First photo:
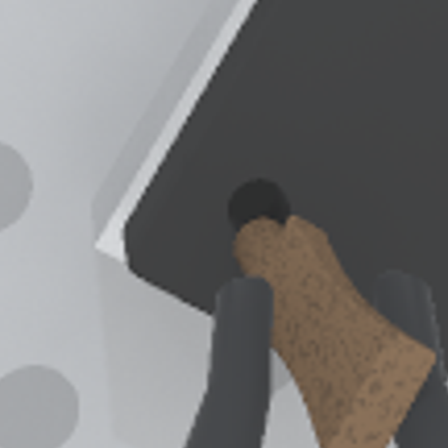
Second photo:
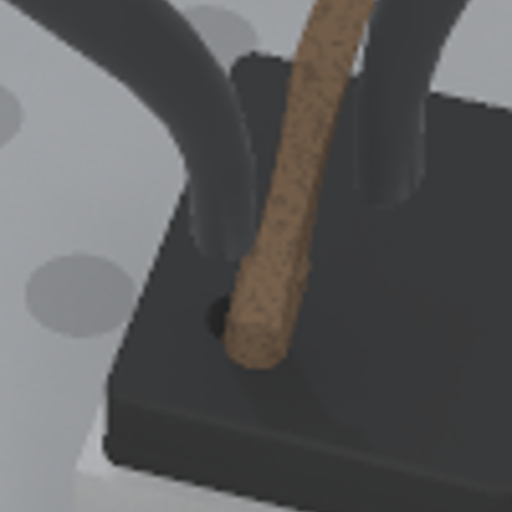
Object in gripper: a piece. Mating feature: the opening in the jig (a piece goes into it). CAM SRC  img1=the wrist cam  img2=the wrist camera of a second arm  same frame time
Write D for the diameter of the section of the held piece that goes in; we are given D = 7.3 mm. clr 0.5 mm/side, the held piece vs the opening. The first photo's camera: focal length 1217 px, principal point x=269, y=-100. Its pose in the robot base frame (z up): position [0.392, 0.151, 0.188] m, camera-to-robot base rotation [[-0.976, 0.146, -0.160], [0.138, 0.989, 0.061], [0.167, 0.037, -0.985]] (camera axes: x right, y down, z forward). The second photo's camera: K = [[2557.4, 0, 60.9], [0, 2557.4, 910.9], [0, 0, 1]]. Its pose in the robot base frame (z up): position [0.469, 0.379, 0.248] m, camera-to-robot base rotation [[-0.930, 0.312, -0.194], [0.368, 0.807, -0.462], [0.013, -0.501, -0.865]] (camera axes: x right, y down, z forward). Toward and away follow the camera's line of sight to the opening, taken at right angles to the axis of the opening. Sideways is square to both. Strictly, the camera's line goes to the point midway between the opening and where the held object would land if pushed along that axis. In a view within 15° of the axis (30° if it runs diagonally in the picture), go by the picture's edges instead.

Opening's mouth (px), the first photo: x=258, y=210
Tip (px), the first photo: x=260, y=245
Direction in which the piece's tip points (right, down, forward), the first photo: [-0.26, -0.06, 0.96]
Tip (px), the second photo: x=254, y=345
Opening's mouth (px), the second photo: x=242, y=320
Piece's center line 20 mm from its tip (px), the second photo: x=288, y=215
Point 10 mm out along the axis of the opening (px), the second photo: x=249, y=255
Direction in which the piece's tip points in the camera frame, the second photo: [-0.11, 0.49, 0.86]
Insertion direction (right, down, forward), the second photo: [-0.01, 0.50, 0.87]
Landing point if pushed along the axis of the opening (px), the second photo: x=254, y=348
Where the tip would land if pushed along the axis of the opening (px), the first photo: x=260, y=243
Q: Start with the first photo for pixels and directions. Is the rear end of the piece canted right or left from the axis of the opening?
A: Right
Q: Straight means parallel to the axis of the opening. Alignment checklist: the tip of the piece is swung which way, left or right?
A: left
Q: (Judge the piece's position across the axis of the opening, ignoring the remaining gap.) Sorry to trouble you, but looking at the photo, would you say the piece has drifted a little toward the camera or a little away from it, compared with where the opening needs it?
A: away
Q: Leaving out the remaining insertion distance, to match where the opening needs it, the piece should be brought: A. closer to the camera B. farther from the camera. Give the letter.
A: A
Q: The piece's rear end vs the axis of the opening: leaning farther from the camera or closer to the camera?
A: Farther
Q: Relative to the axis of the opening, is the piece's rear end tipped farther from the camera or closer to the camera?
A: Farther
